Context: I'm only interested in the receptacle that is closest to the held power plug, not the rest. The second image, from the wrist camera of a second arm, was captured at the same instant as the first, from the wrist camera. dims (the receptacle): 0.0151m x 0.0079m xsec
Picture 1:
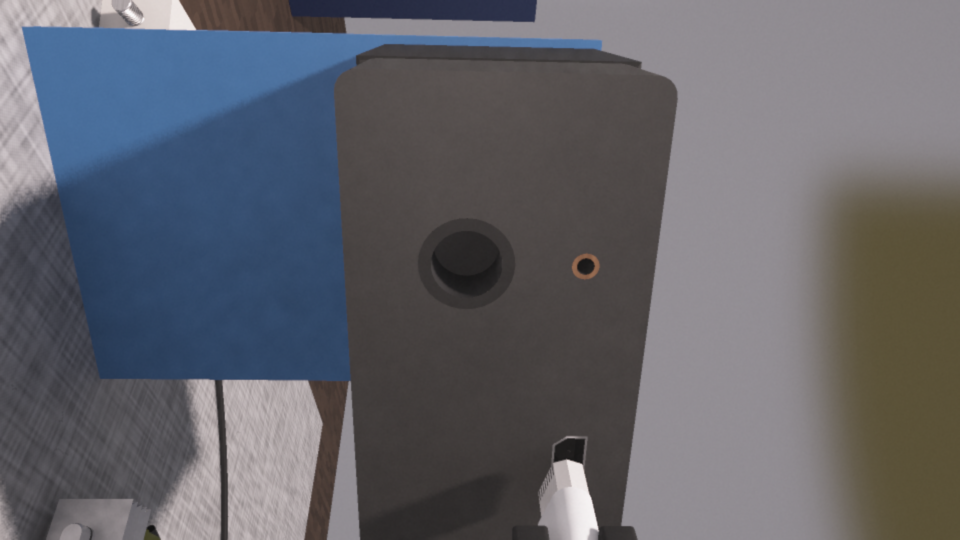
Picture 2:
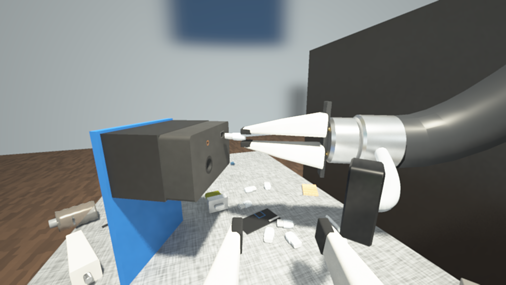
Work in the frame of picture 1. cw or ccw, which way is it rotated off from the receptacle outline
cw
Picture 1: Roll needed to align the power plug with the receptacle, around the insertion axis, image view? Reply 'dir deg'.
ccw 19
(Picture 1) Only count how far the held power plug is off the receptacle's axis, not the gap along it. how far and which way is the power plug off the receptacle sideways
3.6 mm left
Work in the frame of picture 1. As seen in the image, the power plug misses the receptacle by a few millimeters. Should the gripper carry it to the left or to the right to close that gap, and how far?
To the right, 3.6 mm
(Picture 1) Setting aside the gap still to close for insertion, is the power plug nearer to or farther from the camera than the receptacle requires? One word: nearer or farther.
farther
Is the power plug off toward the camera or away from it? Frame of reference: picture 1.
away
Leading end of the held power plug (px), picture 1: (558, 480)
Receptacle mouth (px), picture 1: (568, 461)
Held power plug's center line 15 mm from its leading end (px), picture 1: (565, 523)
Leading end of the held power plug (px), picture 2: (225, 136)
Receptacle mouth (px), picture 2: (222, 134)
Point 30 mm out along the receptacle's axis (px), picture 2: (241, 134)
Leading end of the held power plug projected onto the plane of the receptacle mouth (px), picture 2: (222, 136)
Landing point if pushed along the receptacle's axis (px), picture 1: (555, 468)
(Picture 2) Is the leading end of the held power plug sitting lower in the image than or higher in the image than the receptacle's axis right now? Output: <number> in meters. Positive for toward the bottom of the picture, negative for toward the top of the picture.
0.0027
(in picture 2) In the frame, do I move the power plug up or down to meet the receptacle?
up
